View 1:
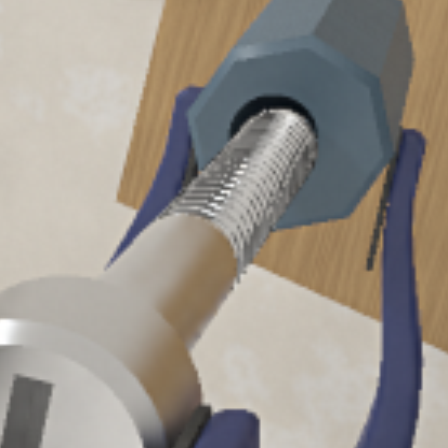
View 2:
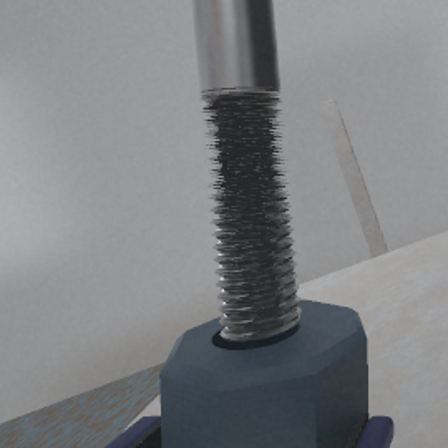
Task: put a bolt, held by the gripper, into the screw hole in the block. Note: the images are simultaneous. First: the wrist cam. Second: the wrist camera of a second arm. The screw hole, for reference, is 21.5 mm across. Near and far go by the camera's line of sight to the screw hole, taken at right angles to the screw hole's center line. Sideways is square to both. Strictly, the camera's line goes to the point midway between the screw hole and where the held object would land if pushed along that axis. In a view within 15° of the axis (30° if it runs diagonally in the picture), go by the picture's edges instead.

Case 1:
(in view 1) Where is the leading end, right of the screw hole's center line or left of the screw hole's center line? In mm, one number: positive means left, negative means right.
-2.5

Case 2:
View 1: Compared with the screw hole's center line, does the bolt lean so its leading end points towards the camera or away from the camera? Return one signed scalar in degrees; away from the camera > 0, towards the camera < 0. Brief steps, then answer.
If it were straight, the bolt would be seen about 25° from end-on
It's seen about 24° from end-on
Its rear end leans 25 - 24 = 1° towards the camera, so its leading end points away from the camera
Answer: 1

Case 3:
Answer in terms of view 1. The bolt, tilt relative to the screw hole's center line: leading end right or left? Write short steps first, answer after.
Leading end at (279, 146)
50 mm back along its center line: (208, 235)
If it were straight, that would be at (228, 250)
The difference has a component of 24.1 px left
At about 5.19 px/mm, that's 24.1 / 5.19 = 4.6 mm
Its rear end leans asin(4.6 / 50) = 5° that way, so its leading end points right
Answer: Right

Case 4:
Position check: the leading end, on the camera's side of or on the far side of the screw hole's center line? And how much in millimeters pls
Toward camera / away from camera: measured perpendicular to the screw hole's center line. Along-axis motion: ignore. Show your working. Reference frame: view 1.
View 1: leading end at (279, 146), screw hole at (273, 137)
View 2: leading end at (262, 328), screw hole at (257, 331)
Let g be the gap along the axis, d the offset away from view 1's camera, and s the offset to the right in view 1
s ≈ 2.5 mm
In view 1 it looks 1.4 mm out along the axis: 0.42 g + 0.91 d - 0.01 s = 1.4
In view 2 it looks 0.7 mm out along the axis: 0.93 g - 0.28 d - 0.24 s = 0.7
Solving: g = 1.6 mm, d = 0.8 mm
Answer: Far side, 0.8 mm
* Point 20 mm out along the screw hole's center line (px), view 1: (255, 171)
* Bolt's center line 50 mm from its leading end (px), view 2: (245, 141)
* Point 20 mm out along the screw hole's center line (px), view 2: (255, 258)
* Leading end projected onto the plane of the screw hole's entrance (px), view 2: (262, 333)
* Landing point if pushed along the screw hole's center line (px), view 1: (281, 144)
